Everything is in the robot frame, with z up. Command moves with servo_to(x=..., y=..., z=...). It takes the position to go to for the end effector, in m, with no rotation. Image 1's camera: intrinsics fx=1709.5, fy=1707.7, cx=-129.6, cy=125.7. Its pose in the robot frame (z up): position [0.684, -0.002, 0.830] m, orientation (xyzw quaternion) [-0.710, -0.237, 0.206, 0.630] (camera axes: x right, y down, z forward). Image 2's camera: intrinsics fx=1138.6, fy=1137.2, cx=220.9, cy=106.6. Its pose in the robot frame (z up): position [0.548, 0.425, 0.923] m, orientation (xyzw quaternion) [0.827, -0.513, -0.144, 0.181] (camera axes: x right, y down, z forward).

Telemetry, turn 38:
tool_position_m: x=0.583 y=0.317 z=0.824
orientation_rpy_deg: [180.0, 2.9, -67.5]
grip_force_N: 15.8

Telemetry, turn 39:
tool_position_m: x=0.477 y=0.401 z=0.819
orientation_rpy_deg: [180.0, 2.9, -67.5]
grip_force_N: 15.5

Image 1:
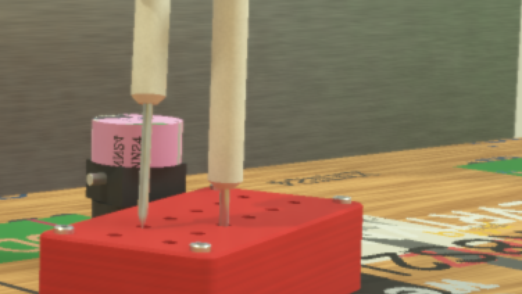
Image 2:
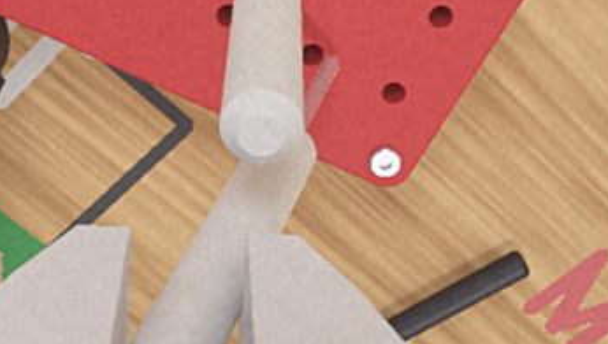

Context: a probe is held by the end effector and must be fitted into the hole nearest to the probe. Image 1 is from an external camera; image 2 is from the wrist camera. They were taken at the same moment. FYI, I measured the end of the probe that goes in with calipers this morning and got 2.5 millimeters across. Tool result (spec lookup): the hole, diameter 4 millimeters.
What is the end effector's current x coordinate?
0.477

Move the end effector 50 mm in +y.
servo_to(x=0.477, y=0.451, z=0.819)

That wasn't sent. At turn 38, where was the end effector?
x=0.583 y=0.317 z=0.824
